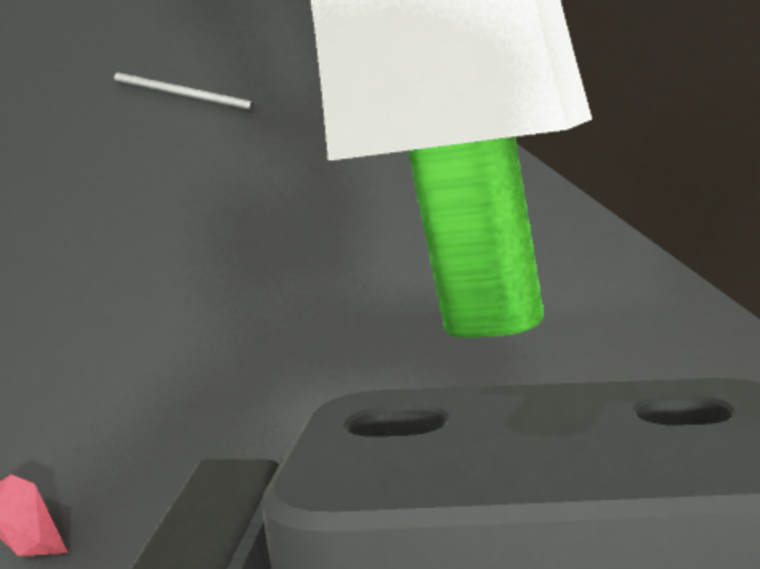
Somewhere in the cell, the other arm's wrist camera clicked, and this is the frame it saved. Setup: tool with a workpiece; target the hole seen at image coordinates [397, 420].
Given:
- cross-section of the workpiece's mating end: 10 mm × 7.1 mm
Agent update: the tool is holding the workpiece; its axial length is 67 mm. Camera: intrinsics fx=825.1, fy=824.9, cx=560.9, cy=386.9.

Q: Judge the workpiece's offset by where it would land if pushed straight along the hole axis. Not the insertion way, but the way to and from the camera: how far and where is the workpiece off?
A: 14 mm too close to the camera
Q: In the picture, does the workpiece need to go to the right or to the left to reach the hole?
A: It needs to go to the left.
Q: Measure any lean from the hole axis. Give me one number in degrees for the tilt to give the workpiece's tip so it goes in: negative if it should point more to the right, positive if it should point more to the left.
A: +8°
